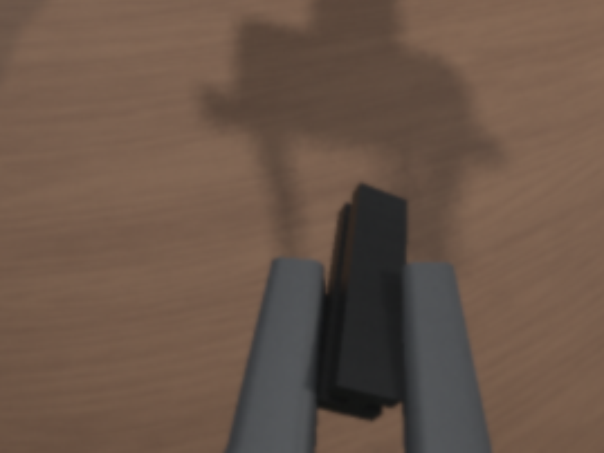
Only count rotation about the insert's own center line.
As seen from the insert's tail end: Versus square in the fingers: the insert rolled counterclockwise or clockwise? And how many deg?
24.7° clockwise

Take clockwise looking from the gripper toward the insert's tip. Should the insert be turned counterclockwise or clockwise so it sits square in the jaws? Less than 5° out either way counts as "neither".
counterclockwise

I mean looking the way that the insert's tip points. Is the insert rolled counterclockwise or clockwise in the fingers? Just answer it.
clockwise
